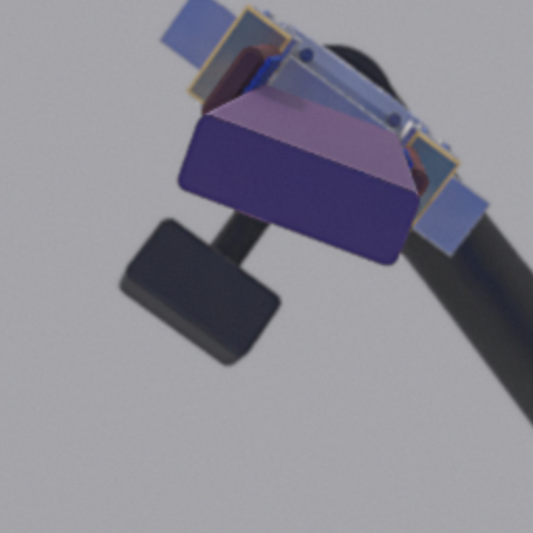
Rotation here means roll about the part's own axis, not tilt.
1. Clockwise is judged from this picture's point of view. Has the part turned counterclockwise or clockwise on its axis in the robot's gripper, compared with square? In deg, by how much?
counterclockwise, 16°
